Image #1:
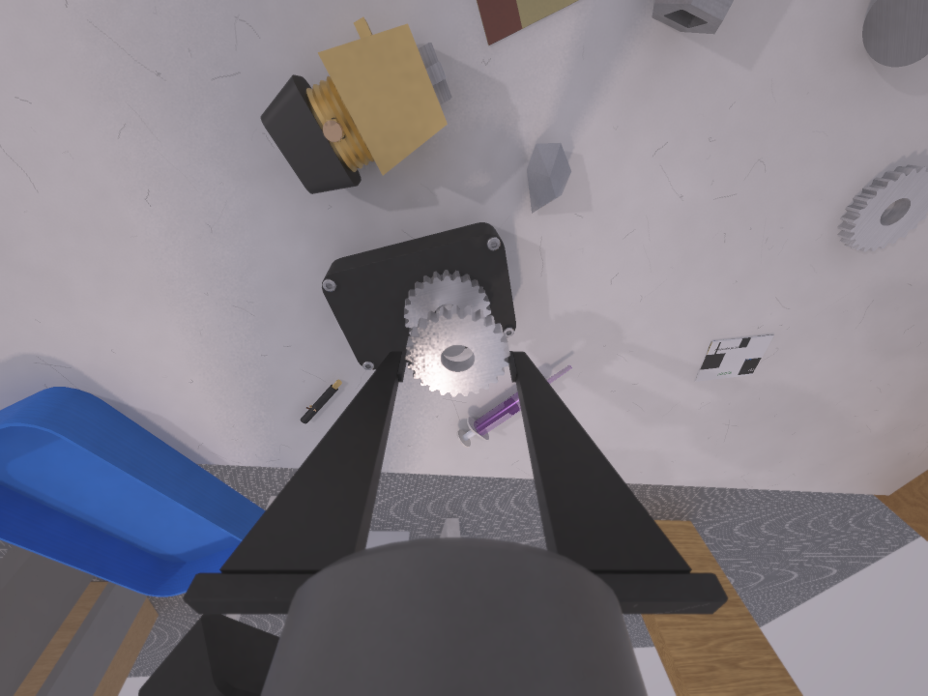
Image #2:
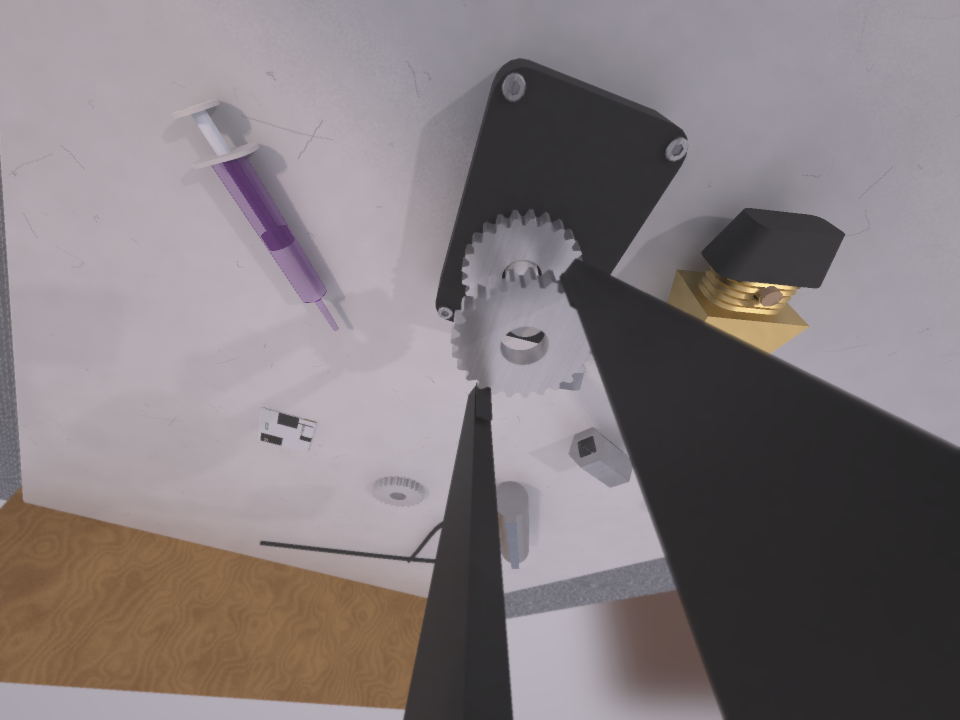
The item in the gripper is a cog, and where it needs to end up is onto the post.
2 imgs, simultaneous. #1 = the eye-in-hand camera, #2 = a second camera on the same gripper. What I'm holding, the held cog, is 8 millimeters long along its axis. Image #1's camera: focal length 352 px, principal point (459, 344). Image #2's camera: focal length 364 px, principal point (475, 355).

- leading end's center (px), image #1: (457, 348)
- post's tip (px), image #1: (452, 345)
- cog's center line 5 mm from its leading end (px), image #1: (457, 355)
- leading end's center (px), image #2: (522, 332)
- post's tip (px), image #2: (526, 322)
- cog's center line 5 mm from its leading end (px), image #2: (523, 341)
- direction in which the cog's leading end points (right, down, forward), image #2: [0.00, -0.64, 0.77]
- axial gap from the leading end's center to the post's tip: 2.4 mm
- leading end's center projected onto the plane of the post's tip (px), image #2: (521, 327)
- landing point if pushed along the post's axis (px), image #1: (457, 345)
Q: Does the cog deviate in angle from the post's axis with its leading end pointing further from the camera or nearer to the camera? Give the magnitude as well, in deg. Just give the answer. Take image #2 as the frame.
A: further, 5 deg
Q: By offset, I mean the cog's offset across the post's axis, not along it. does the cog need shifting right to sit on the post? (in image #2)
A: yes
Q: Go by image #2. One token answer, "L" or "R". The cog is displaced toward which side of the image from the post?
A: L
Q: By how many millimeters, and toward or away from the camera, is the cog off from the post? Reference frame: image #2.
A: 1.9 mm away from the camera.
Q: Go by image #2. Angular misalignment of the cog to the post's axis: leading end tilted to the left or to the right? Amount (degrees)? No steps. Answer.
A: left, 3 deg
